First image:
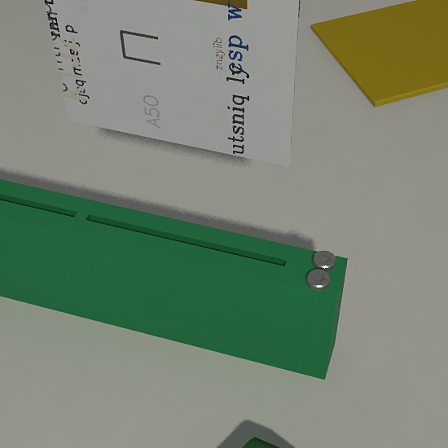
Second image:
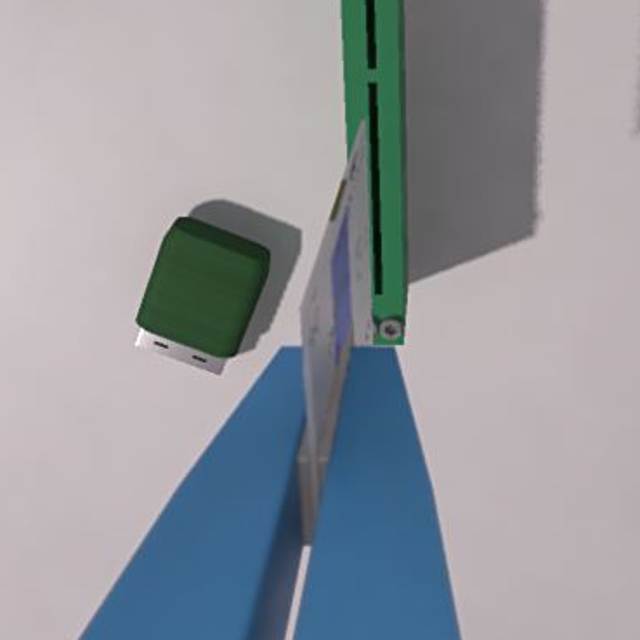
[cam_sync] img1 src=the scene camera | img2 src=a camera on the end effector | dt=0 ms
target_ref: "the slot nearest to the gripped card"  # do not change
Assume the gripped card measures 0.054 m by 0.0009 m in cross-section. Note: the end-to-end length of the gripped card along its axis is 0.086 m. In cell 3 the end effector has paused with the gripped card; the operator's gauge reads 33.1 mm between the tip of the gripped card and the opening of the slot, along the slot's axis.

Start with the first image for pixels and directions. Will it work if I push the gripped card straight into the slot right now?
Yes. It's lined up and straight, so slide it straight in.
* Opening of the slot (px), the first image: (183, 239)
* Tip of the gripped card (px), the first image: (177, 142)
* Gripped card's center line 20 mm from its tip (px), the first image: (171, 71)
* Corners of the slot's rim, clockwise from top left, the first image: (89, 214), (285, 259), (283, 266), (86, 220)
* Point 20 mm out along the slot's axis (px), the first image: (179, 184)
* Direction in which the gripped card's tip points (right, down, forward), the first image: [-0.01, 0.66, 0.75]
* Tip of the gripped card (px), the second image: (367, 244)
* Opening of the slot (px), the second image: (375, 193)
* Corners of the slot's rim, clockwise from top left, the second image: (368, 83), (377, 83), (382, 293), (374, 293)
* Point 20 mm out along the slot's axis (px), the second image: (369, 222)
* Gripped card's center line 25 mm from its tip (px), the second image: (357, 294)
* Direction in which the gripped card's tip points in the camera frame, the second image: [0.00, -0.38, 0.92]
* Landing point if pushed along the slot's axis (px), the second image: (377, 193)
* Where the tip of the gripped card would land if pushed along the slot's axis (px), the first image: (184, 238)
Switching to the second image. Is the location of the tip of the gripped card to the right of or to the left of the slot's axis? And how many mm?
0.5 mm right
